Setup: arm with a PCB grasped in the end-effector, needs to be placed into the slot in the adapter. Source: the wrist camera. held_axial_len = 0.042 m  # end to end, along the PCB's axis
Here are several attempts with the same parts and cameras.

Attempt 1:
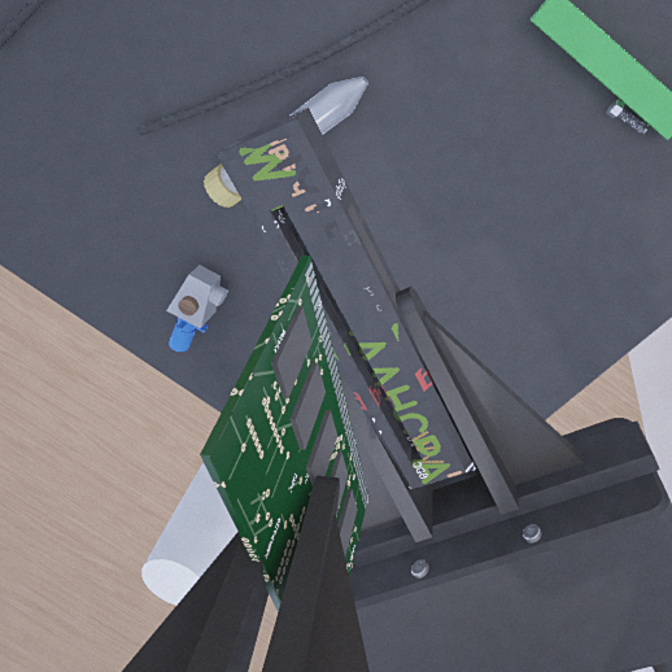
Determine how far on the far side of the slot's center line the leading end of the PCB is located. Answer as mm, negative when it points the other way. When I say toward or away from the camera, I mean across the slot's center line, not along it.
-0.6
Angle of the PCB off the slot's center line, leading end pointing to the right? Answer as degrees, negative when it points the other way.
5

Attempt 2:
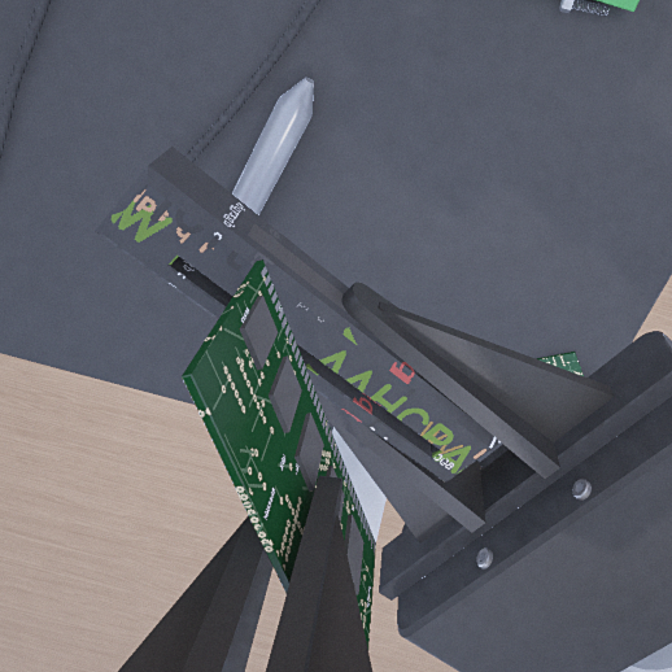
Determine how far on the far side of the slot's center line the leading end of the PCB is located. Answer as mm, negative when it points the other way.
5.4
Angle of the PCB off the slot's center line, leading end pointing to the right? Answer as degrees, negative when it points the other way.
1

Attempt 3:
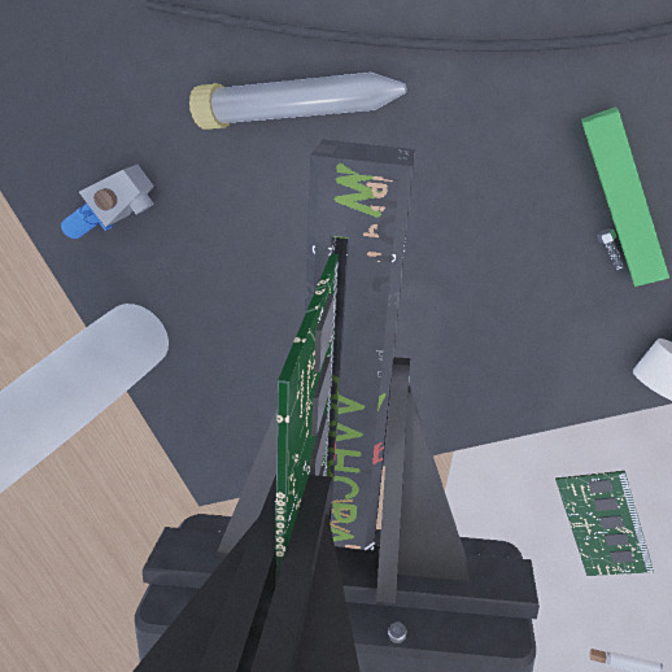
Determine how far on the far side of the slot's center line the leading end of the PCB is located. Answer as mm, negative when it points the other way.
0.0
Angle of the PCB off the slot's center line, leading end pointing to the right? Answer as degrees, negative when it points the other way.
0

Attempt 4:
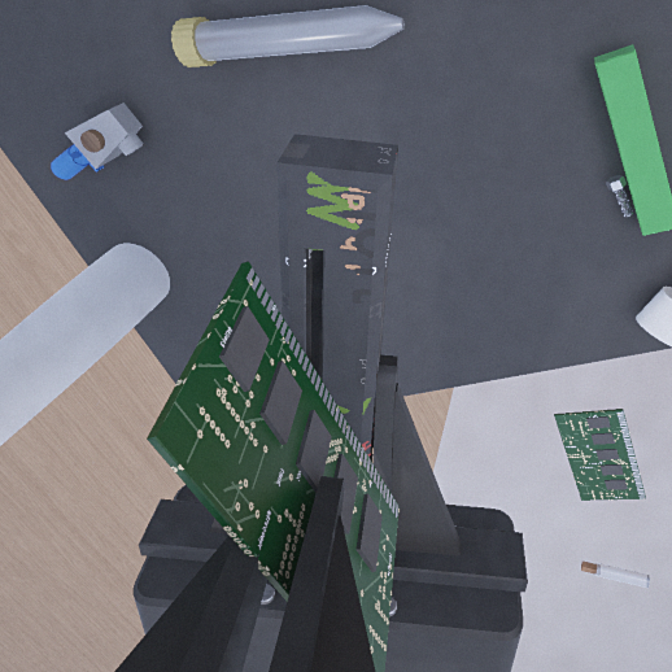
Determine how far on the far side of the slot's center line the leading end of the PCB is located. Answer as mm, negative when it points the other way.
-1.7
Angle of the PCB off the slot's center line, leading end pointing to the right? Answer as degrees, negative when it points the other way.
0
